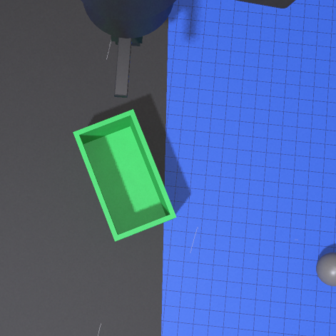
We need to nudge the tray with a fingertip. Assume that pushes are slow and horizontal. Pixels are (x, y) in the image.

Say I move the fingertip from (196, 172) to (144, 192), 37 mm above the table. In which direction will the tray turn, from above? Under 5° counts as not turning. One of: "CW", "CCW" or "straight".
CW
